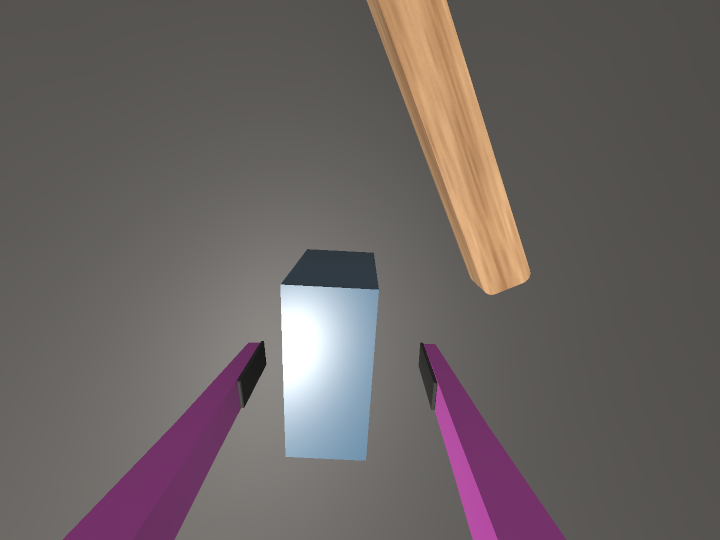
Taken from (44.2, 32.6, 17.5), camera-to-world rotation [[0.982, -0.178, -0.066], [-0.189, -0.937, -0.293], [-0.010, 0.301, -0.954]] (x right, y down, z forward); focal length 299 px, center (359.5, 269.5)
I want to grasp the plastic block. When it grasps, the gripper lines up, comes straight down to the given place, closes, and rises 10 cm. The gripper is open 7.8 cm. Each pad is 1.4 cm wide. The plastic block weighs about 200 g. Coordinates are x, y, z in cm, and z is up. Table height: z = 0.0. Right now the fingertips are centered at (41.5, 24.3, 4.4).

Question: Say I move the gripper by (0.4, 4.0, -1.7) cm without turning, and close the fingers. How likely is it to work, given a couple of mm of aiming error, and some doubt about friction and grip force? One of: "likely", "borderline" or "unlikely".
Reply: likely

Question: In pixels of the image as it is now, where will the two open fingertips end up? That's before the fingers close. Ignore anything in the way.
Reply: (261, 267) and (410, 268)
